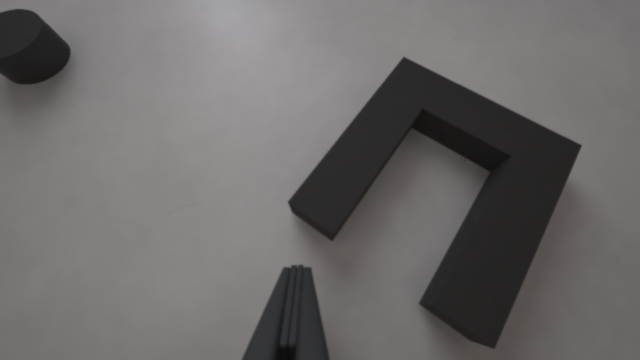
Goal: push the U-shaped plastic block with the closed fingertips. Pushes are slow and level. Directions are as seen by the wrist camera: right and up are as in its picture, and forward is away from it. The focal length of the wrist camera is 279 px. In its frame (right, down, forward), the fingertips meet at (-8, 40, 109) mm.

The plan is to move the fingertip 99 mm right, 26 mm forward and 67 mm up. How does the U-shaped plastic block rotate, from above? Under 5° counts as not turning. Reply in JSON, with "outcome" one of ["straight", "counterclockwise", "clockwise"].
{"outcome": "straight"}

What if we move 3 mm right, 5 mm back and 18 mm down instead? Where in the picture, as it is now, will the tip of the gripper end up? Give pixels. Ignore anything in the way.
(306, 334)
